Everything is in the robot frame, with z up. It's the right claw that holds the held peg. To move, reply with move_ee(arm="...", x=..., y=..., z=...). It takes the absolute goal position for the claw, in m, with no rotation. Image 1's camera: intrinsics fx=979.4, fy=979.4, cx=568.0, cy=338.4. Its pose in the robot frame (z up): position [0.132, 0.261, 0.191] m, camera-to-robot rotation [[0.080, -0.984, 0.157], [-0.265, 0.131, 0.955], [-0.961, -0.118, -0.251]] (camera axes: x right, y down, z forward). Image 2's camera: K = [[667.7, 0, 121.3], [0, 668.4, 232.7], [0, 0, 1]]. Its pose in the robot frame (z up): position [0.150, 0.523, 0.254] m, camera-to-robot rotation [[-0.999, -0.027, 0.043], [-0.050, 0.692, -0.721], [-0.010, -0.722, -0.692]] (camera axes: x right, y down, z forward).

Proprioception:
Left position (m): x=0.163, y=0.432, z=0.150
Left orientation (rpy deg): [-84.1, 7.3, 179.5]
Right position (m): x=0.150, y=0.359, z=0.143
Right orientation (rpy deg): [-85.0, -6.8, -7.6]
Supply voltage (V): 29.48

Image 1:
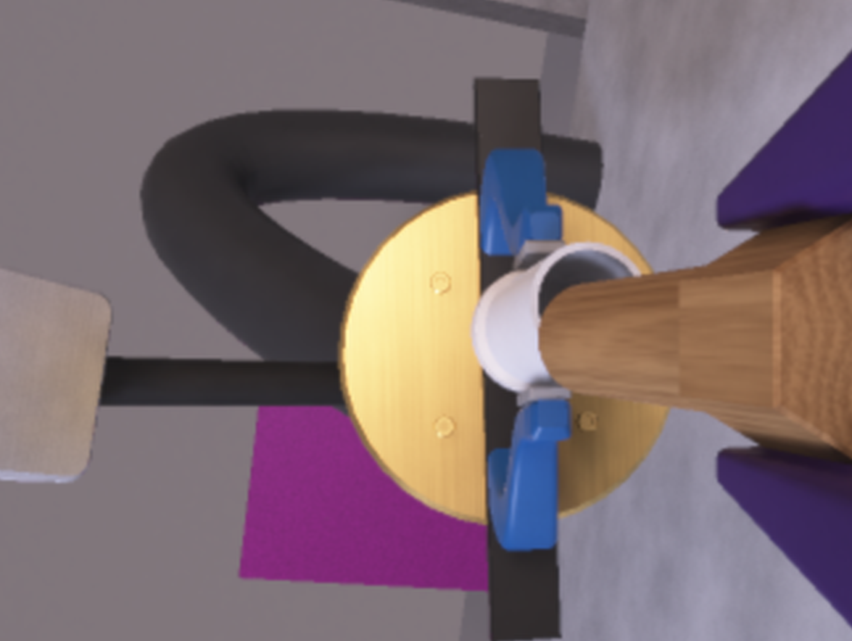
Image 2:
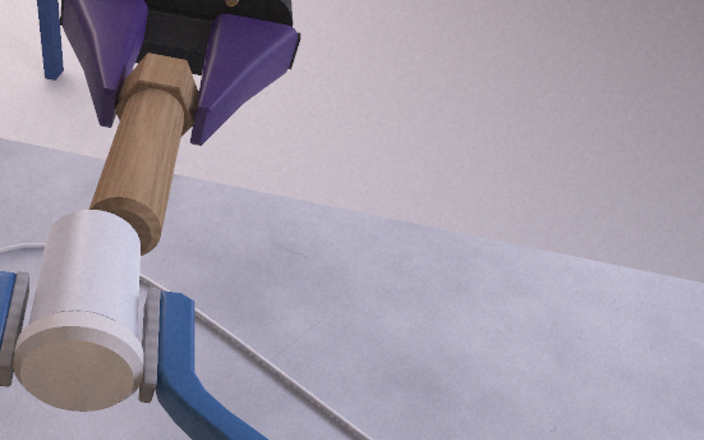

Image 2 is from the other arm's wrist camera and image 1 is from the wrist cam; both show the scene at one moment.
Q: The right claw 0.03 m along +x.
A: move_ee(arm="right", x=0.180, y=0.359, z=0.143)
